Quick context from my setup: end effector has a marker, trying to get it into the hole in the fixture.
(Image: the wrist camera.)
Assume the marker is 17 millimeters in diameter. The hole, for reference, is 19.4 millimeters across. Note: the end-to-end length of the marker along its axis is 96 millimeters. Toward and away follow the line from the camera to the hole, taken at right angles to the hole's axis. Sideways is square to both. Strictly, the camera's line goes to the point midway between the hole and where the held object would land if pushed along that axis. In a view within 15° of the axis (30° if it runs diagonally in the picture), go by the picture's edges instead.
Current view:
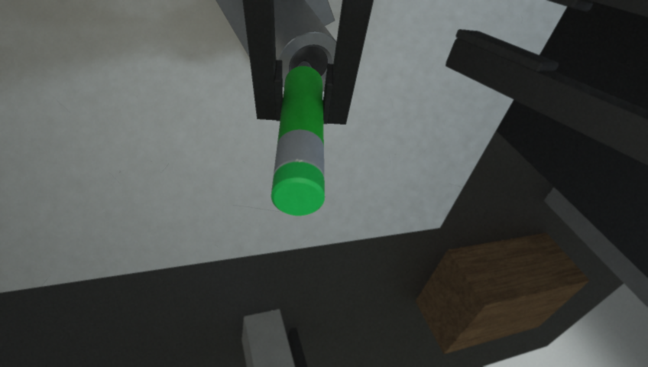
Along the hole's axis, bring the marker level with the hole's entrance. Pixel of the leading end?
[304, 60]

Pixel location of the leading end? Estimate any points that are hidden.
[304, 60]

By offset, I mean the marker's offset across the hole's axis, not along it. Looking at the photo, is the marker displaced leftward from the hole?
Yes

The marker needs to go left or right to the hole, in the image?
Right

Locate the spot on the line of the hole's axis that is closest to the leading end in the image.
[311, 66]

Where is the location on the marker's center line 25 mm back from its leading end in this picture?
[303, 86]

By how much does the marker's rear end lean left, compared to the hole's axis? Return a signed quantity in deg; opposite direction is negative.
14

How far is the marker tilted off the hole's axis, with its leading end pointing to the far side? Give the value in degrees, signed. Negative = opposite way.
10

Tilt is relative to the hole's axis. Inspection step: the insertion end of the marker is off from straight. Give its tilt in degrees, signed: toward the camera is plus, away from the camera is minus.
-10°

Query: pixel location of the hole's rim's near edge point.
[301, 51]

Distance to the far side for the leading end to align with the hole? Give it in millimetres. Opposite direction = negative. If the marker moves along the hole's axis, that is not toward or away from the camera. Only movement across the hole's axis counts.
4.8

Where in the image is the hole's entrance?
[310, 66]

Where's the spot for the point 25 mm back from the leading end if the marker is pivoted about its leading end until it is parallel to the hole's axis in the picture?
[320, 86]

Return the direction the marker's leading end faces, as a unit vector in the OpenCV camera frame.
[-0.02, -0.69, 0.73]

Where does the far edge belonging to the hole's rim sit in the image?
[319, 80]

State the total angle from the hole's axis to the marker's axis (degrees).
18
